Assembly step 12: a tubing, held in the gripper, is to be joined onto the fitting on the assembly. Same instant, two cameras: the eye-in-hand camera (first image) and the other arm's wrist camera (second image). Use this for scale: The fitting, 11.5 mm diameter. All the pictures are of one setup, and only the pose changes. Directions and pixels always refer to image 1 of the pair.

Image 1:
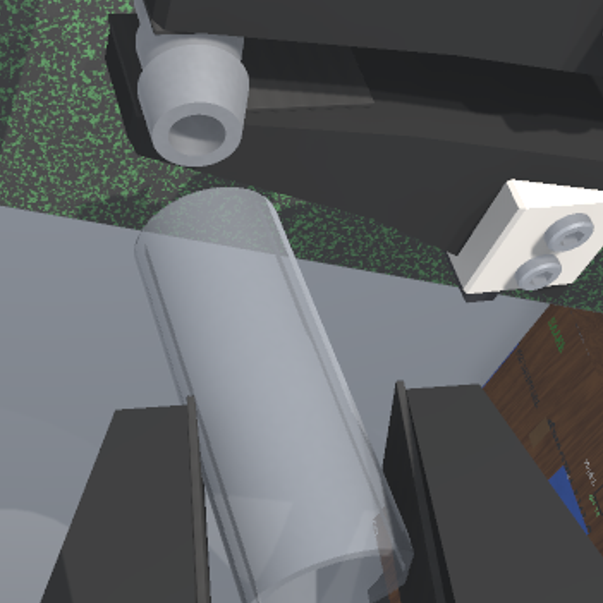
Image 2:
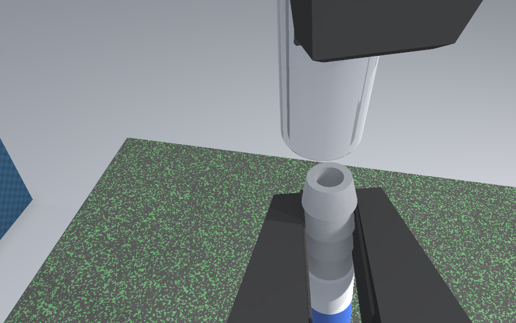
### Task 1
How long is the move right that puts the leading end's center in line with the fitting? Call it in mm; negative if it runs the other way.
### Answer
-0.1
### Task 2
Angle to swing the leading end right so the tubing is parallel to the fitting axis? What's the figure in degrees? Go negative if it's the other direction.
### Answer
12
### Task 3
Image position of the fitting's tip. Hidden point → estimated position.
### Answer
(196, 135)
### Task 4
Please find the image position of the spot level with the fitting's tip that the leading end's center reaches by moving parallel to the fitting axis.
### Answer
(198, 146)
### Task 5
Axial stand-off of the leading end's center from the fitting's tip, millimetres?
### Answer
11.6 mm

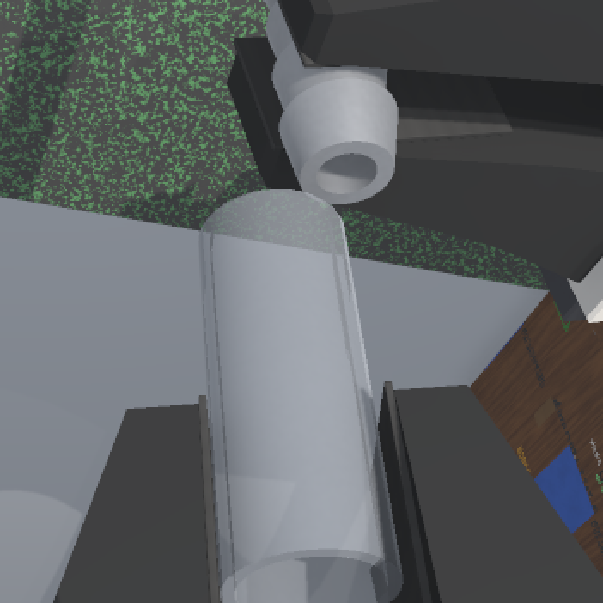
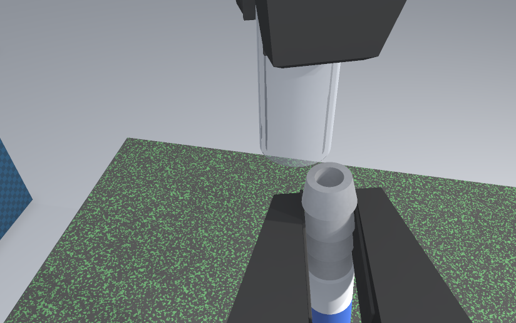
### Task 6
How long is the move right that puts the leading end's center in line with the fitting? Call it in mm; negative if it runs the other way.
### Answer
7.9
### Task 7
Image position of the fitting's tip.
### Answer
(346, 174)
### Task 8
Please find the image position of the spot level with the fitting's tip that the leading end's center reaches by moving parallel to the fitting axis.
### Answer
(267, 211)
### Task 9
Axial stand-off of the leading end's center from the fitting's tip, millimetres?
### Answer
3.5 mm
